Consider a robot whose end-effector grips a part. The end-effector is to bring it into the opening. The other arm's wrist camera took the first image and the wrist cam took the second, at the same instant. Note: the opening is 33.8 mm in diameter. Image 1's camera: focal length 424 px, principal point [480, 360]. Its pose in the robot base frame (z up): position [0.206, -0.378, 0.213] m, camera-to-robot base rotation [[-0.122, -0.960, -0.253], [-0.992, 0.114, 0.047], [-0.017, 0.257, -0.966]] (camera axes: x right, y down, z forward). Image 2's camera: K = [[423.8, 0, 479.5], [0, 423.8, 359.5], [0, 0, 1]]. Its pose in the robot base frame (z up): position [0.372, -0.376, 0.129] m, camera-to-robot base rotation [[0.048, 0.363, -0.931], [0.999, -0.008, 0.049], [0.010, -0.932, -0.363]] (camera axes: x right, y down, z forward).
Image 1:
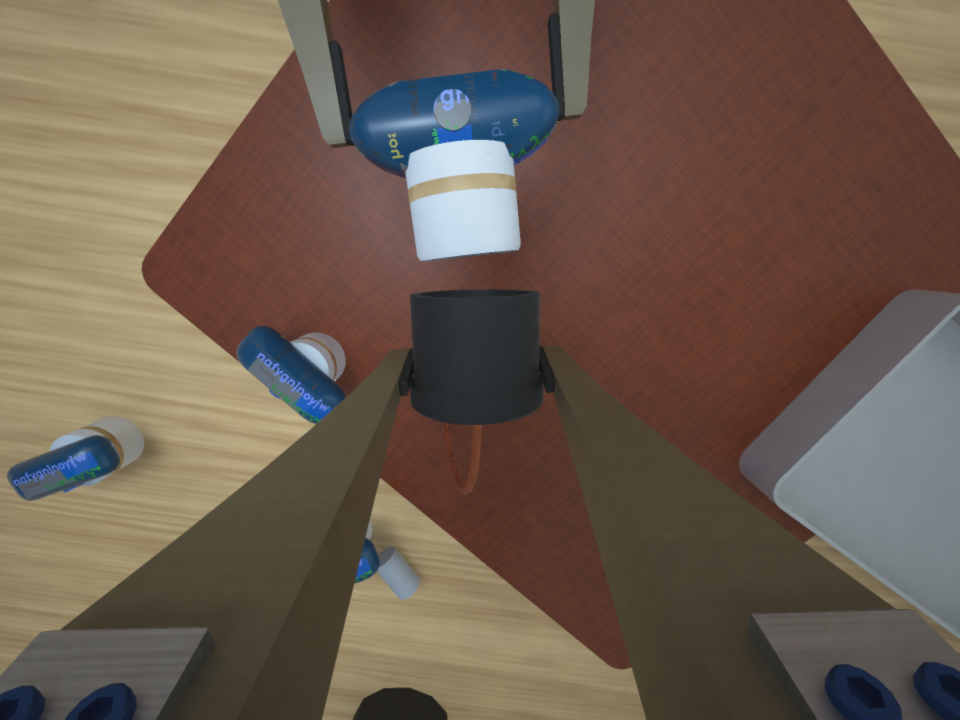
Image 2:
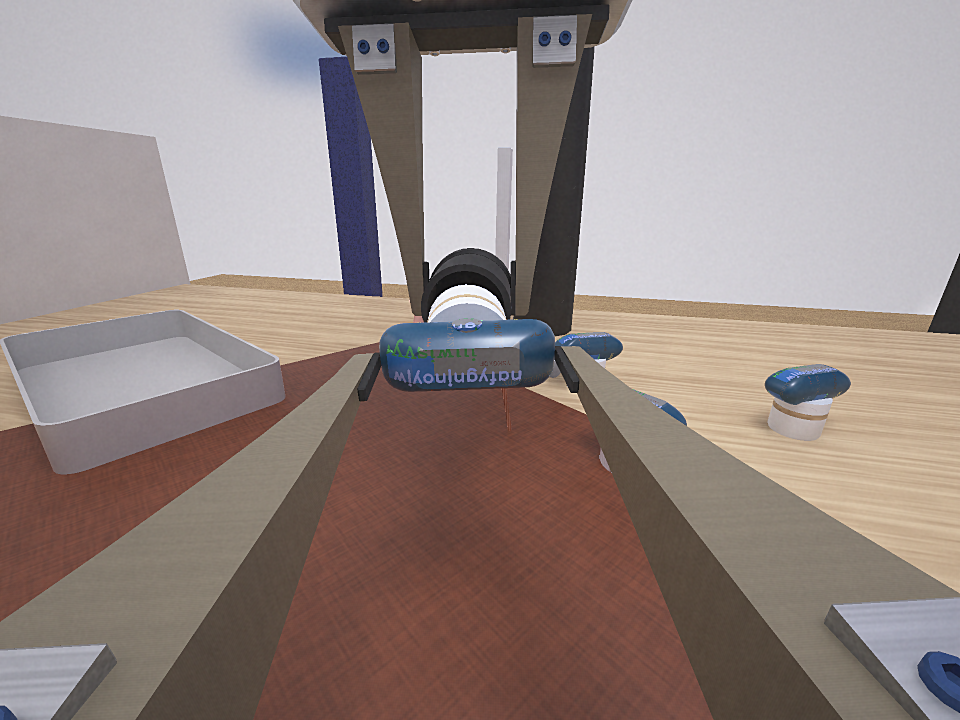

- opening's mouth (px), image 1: [475, 293]
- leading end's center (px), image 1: [469, 255]
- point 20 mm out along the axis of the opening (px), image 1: [473, 224]
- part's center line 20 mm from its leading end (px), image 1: [461, 186]
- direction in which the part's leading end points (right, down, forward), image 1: [0.11, 0.97, 0.22]
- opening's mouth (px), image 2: [465, 309]
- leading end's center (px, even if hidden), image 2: [467, 321]
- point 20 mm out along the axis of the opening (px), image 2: [461, 324]
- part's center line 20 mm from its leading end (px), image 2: [467, 338]
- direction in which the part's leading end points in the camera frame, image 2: [-0.04, -0.40, 0.92]
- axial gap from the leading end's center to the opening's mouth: 11 mm
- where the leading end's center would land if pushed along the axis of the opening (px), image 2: [469, 313]
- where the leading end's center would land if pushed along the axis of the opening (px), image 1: [470, 292]
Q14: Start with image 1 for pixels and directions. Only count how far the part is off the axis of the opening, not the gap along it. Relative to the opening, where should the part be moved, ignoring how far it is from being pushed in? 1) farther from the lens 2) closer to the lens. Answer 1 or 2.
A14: 2
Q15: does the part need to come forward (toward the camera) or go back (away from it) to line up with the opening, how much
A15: forward, 2 mm
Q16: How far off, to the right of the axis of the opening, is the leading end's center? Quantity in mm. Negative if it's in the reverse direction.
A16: -1
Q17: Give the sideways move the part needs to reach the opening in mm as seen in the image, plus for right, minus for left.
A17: +1 mm
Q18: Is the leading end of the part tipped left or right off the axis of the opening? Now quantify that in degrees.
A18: right, 5 deg
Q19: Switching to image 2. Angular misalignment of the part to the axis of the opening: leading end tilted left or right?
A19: left
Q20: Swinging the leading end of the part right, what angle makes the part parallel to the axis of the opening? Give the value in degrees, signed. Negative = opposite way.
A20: 5
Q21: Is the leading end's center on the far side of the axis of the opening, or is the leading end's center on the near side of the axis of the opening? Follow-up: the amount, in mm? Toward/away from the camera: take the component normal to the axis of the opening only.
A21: far side, 1 mm
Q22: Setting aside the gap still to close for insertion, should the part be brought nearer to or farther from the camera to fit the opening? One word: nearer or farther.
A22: nearer
